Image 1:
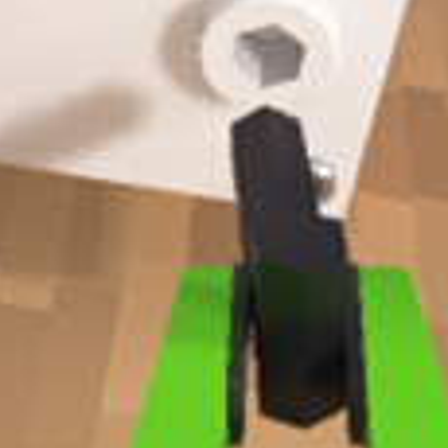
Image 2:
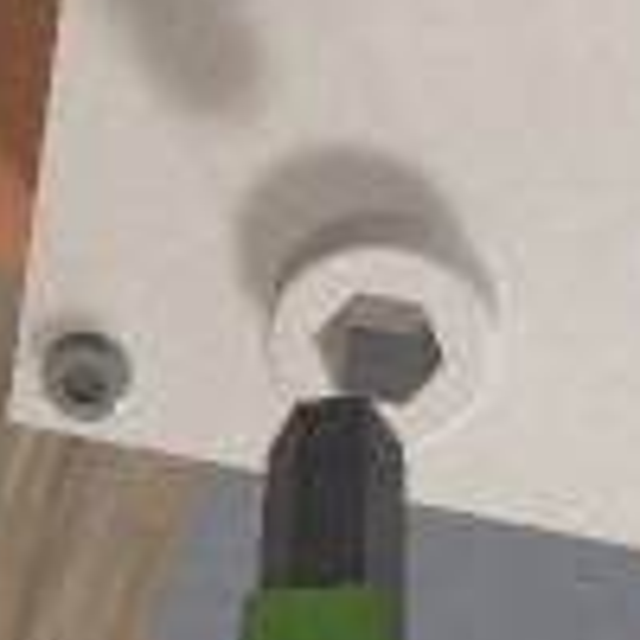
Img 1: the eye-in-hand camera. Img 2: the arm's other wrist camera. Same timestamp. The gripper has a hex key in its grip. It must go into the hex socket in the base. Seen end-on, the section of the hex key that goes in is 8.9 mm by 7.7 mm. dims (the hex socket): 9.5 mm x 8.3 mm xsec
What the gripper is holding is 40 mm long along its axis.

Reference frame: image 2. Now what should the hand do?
Swing the hex key's rear end 6° left and 5° closer to the camera, pivoting on its tip. Roll it 12° clockwise, as seen from its rear end. Move the hex key 1.7 mm right. Then guide it straight in.
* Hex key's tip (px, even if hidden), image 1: [265, 136]
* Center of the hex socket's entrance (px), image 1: [267, 56]
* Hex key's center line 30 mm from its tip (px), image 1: [293, 315]
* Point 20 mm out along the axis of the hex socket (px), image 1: [264, 164]
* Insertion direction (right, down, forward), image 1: [0.00, -0.49, 0.87]
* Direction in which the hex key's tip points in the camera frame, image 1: [-0.10, -0.41, 0.90]
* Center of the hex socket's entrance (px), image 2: [379, 349]
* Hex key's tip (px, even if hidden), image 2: [336, 442]
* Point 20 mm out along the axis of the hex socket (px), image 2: [351, 501]
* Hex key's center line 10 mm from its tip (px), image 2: [332, 539]
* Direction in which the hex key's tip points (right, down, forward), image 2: [0.03, -0.48, 0.87]
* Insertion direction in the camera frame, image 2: [0.11, -0.39, 0.91]
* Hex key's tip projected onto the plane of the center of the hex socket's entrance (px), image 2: [355, 348]
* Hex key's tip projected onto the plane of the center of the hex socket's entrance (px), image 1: [267, 69]
